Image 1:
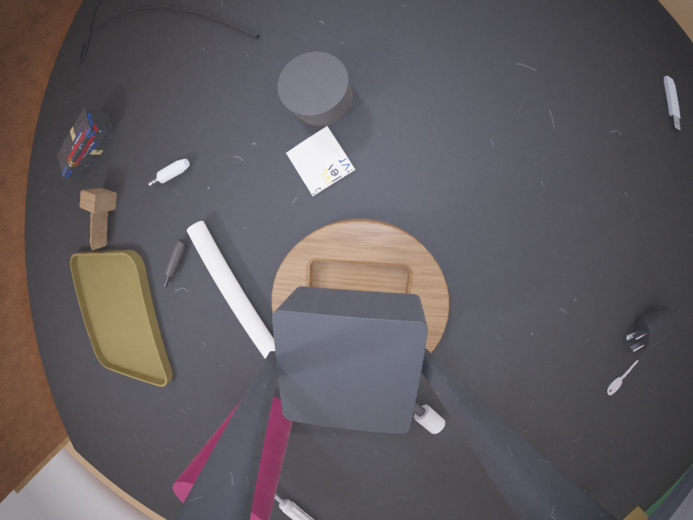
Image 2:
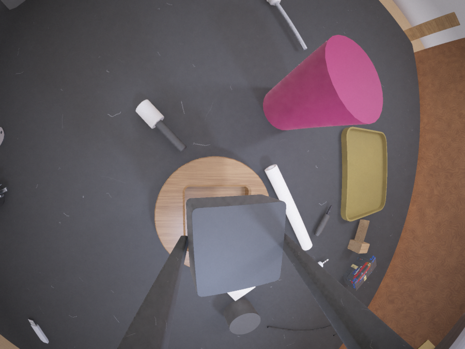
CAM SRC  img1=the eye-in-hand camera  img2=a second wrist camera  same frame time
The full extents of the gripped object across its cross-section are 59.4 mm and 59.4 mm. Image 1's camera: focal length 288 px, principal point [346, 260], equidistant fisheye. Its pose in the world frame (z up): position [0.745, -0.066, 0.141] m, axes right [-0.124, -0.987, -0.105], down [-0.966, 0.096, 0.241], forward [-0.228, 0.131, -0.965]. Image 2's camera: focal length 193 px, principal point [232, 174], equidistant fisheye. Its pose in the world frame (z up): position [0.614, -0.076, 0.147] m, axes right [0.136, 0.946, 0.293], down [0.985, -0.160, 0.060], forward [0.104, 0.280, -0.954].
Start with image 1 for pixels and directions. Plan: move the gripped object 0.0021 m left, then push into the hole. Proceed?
No. Tilt the gripped object's tail end 2° right, pivoting on its leading end. Then make that move, and slide it straight in.
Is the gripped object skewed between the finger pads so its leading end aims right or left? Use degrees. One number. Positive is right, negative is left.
14
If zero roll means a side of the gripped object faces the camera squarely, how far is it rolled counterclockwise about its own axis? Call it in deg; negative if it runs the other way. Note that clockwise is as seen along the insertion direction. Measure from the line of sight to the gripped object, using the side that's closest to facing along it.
10
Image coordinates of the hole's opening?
[356, 311]
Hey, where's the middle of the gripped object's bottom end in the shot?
[354, 346]
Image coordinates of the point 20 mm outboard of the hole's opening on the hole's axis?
[353, 325]
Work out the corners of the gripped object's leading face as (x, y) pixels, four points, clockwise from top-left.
[294, 285], [421, 294], [407, 395], [299, 384]
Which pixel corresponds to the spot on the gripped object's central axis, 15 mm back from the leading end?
[350, 362]
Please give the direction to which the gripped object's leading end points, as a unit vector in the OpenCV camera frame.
[0.15, -0.24, 0.96]
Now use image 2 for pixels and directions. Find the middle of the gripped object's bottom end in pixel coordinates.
[227, 235]
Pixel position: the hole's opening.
[217, 219]
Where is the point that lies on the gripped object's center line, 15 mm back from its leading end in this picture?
[234, 243]
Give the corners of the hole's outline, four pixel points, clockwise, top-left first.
[184, 186], [249, 186], [246, 245], [186, 250]
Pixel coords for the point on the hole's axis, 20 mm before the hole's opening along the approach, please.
[223, 225]
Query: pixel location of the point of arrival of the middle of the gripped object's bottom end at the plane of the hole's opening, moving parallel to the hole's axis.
[215, 219]
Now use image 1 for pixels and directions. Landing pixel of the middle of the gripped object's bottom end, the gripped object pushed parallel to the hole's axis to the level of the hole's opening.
[359, 311]
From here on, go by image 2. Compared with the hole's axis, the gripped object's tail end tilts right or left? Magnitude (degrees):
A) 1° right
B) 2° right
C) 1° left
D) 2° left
B
